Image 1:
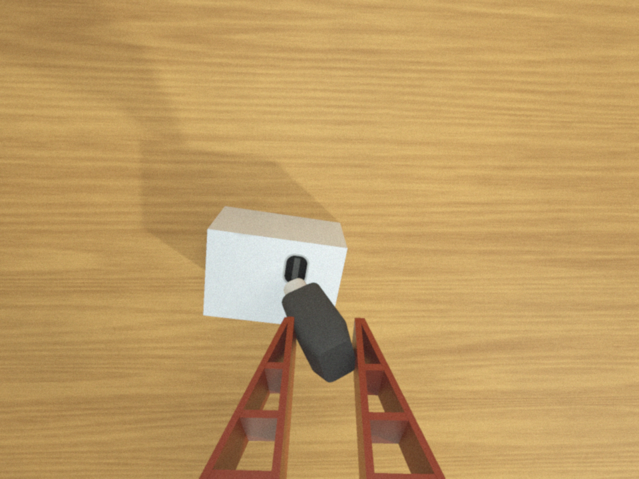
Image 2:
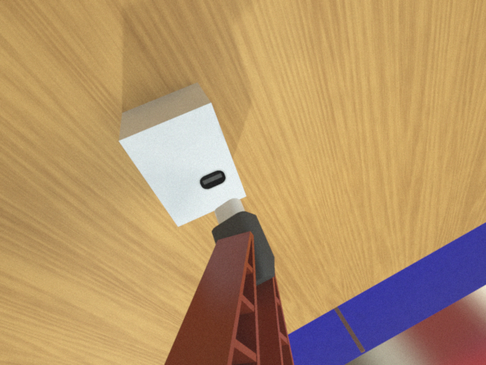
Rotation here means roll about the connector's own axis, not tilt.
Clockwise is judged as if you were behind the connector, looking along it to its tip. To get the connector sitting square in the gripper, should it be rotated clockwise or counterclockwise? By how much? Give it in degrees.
13° clockwise

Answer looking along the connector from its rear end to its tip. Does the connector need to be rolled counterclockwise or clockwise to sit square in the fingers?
Clockwise

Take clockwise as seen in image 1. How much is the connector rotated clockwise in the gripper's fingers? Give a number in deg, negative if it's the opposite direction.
-13

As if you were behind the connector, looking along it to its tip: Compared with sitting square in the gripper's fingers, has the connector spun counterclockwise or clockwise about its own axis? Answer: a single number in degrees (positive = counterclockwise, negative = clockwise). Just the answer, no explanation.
13
